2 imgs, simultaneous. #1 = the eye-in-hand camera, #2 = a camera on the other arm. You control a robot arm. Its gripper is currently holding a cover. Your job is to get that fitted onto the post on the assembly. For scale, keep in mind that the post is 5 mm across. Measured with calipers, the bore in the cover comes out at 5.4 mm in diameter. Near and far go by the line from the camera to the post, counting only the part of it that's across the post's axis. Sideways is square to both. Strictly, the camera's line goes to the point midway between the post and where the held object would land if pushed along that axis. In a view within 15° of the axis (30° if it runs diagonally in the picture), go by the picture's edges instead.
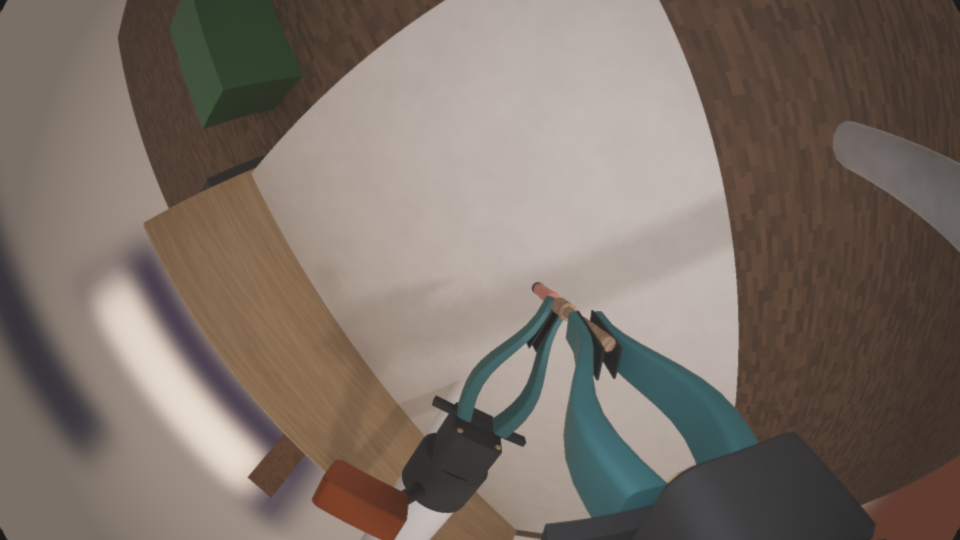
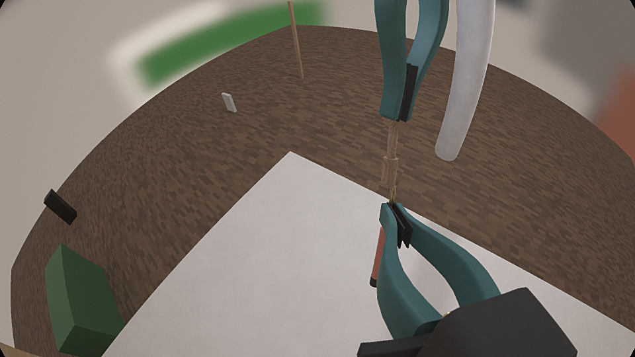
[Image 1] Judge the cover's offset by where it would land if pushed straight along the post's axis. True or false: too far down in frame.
False
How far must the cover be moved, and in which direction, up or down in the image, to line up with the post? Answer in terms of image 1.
3.0 mm down
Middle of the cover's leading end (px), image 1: (559, 305)
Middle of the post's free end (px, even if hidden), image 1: (565, 309)
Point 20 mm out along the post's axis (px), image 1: (573, 315)
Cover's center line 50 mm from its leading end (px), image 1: (581, 323)
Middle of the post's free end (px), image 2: (394, 186)
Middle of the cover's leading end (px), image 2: (387, 185)
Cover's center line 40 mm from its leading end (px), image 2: (393, 134)
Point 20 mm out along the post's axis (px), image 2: (397, 161)
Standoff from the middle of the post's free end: 0.01 cm
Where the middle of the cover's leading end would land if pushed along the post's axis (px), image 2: (387, 185)
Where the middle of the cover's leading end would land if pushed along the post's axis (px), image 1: (559, 305)
